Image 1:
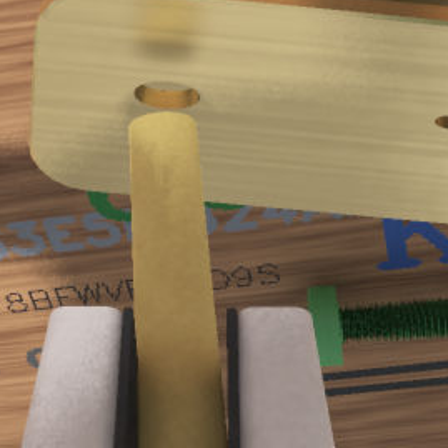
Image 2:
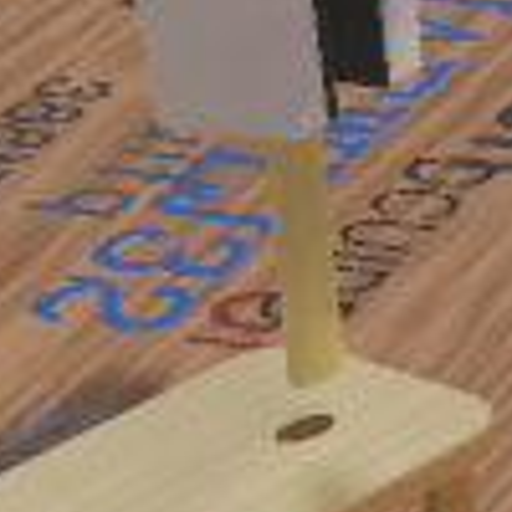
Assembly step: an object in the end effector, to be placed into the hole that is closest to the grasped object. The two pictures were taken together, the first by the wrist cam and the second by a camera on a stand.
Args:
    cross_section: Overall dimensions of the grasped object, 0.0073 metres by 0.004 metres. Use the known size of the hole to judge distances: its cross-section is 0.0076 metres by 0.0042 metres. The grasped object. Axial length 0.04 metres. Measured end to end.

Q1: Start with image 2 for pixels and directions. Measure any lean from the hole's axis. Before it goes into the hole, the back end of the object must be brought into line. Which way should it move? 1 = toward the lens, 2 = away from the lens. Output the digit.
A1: 2
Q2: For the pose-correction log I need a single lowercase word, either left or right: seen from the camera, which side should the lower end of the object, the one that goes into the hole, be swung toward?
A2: left
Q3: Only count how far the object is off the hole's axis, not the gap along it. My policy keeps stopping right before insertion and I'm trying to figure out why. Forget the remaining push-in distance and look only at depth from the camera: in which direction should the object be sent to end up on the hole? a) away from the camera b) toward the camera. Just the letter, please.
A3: a
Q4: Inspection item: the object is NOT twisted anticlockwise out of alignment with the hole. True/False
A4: False
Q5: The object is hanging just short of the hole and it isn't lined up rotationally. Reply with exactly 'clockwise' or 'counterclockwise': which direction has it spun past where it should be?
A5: counterclockwise
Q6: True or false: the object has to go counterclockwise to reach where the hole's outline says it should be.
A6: False.
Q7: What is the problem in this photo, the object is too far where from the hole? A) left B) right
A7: B
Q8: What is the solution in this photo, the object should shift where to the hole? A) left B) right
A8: A
